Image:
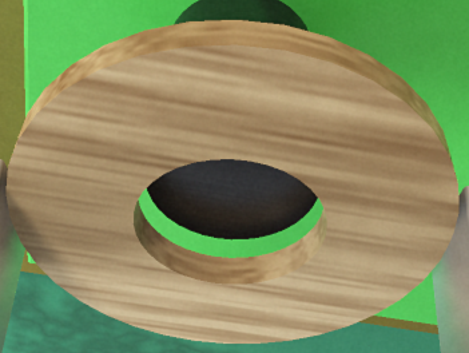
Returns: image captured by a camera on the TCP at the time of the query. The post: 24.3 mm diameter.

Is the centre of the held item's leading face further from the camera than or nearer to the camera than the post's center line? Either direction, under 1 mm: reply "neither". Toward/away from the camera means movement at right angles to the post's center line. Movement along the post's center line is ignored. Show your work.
Leading end at (230, 200), post at (232, 184)
Gap along the axis ≈ 3.1 mm
Pushed straight on, it lands at (231, 184)
Its miss has a component of 0.1 px nearer to the camera
Scale that way ≈ 4.97 px/mm
Offset = 0.1 / 4.97 = 0.0 mm
Final answer: neither

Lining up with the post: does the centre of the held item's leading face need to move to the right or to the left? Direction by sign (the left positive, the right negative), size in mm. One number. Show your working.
Leading end at (230, 200), post at (232, 184)
Gap along the axis ≈ 3.1 mm
Pushed straight on, it lands at (231, 184)
Its miss has a component of 0.7 px to the left
Scale that way ≈ 7.25 px/mm
Offset = 0.7 / 7.25 = 0.1 mm
Final answer: -0.1

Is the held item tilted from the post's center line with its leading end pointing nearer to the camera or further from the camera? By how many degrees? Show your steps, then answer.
If it were straight, the held item would be seen about 48° from end-on
It's seen about 48° from end-on
Its rear end leans 48 - 48 = 0°
Final answer: 0 degrees

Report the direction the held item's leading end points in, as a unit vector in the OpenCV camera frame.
[0.05, -0.72, 0.69]

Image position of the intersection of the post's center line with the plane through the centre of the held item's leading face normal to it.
(231, 200)
